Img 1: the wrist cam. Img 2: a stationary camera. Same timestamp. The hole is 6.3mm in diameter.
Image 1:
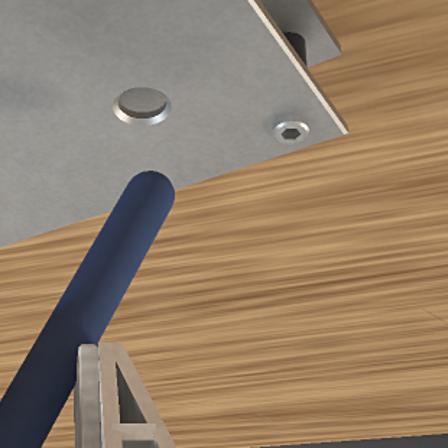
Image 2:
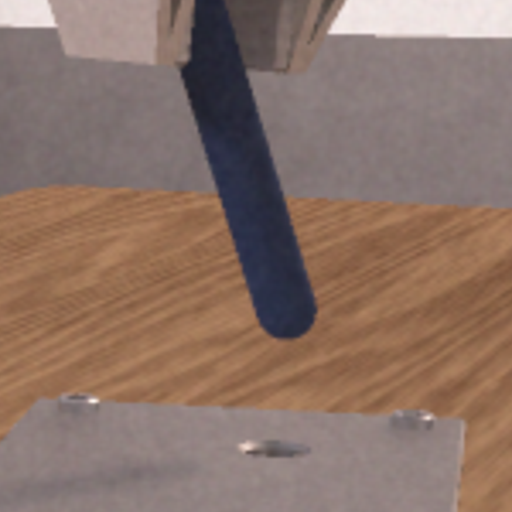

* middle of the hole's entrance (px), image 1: [141, 106]
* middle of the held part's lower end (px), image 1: [159, 179]
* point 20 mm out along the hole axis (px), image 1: [135, 237]
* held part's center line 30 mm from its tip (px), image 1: [51, 369]
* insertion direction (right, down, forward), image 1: [0.10, -0.86, 0.50]
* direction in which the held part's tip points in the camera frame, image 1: [0.45, -0.73, 0.51]
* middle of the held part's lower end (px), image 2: [294, 336]
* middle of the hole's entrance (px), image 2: [274, 448]
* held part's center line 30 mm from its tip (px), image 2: [210, 63]
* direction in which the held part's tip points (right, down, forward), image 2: [0.34, 0.87, 0.36]
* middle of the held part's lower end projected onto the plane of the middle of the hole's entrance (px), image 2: [290, 445]
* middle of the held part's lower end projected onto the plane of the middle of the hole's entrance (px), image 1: [161, 107]

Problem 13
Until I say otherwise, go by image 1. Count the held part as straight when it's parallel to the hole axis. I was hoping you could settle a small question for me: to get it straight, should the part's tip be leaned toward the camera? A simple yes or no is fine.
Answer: Yes

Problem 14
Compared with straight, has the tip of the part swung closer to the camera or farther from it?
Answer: farther

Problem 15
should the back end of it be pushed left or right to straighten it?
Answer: right

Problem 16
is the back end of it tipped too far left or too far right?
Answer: left

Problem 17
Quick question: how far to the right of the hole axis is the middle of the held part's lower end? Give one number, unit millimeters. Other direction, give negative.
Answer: +2.5

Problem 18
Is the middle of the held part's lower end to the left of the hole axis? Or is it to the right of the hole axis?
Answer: right

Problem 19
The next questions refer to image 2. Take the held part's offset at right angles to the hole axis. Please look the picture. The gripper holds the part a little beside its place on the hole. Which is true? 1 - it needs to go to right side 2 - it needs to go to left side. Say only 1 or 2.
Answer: 2

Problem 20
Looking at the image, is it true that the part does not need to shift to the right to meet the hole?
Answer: Yes
